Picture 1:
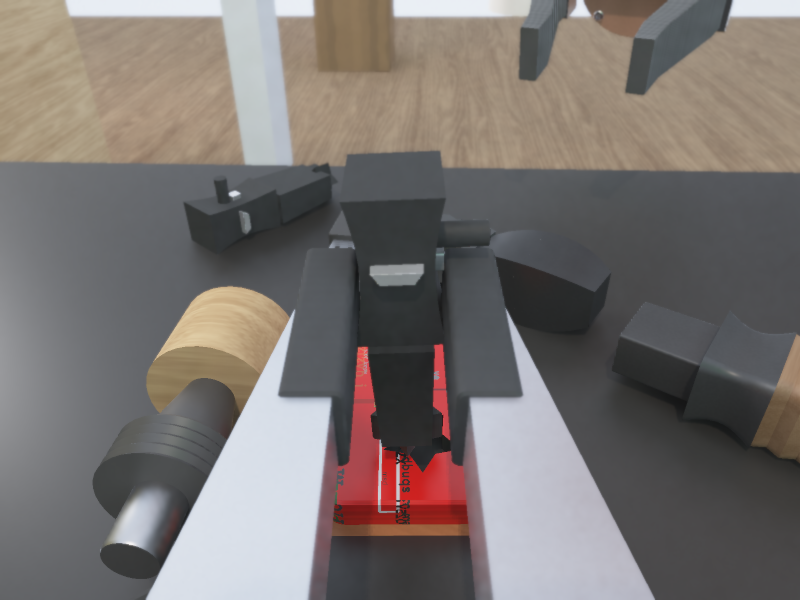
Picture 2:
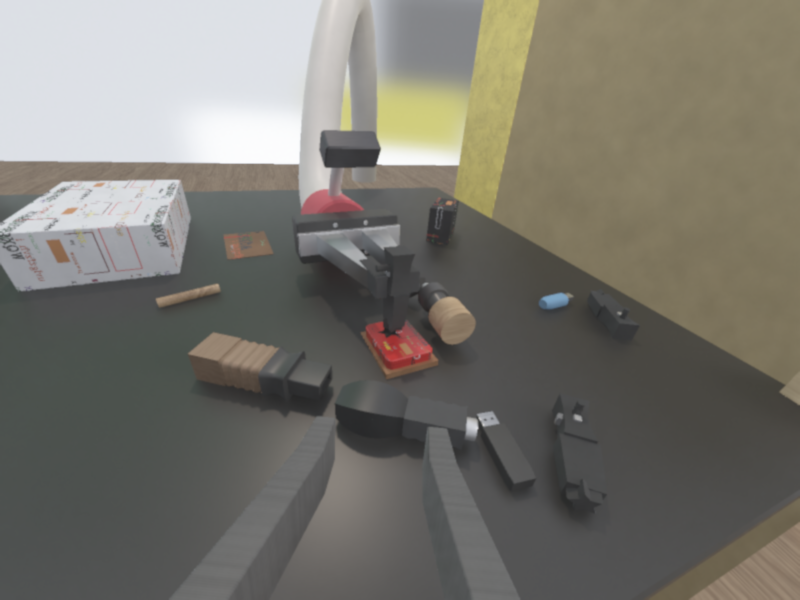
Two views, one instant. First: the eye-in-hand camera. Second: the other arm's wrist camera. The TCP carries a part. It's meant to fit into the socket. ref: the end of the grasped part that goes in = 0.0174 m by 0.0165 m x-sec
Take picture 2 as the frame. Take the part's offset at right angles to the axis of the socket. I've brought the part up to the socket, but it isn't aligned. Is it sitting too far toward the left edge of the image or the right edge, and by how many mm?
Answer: The right edge, 3 mm

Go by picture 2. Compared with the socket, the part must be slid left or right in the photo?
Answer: Left

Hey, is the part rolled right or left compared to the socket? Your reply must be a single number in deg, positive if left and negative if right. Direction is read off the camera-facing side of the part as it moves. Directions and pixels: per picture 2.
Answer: 0.0

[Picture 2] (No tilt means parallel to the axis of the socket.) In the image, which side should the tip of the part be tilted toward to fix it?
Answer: Right

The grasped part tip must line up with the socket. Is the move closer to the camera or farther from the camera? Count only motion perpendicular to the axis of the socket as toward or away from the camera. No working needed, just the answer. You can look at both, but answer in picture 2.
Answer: closer

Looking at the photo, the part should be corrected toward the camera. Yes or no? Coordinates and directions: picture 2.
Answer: Yes

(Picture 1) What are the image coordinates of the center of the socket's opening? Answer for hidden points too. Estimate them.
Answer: (421, 439)

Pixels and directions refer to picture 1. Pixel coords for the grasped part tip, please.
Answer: (407, 429)

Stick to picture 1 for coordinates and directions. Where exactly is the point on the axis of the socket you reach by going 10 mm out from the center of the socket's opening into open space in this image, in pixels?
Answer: (422, 413)

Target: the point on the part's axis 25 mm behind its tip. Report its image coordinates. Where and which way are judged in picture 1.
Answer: (403, 357)

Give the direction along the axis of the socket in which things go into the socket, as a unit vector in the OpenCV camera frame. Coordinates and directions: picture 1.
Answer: [0.01, 0.78, 0.62]

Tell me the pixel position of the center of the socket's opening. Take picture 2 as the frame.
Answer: (389, 332)

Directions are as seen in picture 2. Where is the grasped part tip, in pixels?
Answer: (393, 327)

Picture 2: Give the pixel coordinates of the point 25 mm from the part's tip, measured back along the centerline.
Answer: (395, 302)

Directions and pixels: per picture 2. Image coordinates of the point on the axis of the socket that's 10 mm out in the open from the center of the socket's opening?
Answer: (389, 322)

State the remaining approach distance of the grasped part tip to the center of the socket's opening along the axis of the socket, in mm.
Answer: 4 mm

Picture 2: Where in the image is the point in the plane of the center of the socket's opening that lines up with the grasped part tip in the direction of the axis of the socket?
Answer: (392, 331)

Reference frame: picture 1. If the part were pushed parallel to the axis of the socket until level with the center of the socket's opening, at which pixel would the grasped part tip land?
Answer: (407, 439)
